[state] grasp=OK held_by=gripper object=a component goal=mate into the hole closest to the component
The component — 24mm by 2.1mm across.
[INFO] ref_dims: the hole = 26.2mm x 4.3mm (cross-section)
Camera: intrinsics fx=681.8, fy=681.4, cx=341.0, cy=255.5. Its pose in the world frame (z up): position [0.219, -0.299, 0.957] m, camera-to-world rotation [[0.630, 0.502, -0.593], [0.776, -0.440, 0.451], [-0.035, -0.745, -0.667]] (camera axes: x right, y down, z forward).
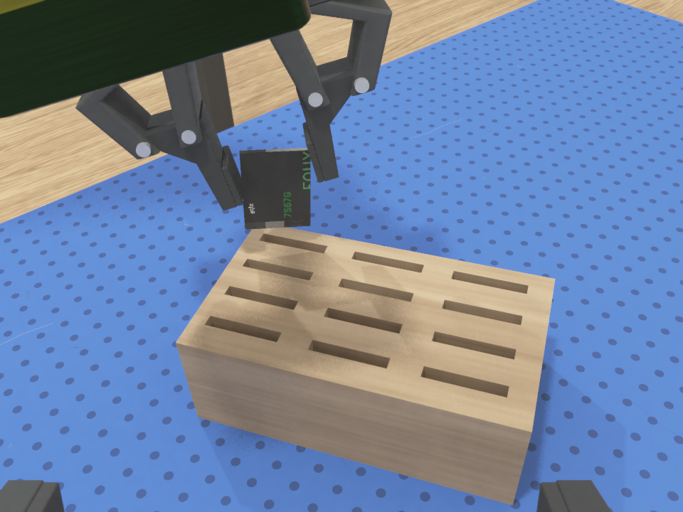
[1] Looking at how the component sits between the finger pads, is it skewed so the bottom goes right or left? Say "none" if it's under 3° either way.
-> left
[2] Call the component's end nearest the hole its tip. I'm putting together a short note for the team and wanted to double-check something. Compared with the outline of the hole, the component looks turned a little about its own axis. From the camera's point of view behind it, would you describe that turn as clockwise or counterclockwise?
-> Counterclockwise
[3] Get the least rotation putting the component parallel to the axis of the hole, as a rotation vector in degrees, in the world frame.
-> [5, 0, 0]
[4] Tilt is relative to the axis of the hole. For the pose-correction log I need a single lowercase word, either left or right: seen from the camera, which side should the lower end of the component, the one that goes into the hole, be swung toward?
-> right
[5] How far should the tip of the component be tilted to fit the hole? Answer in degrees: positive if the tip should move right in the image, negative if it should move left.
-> +4°
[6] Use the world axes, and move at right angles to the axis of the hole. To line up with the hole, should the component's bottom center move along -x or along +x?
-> +x
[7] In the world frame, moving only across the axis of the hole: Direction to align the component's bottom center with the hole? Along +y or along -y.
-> +y
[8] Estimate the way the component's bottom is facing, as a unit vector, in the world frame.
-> [0.00, -0.08, -1.00]
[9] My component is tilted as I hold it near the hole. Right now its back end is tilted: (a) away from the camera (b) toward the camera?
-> a
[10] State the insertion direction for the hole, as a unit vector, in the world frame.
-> [0.00, 0.00, -1.00]
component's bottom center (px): [277, 226]
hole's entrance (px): [293, 243]
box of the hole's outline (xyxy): [259, 233, 327, 253]
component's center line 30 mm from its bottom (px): [275, 155]
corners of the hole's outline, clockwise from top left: [263, 233], [327, 246], [323, 253], [259, 240]
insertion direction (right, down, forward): [0.03, 0.74, 0.67]
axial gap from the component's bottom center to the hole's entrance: 9 mm
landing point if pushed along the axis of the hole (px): [280, 244]
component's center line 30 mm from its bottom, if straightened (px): [269, 158]
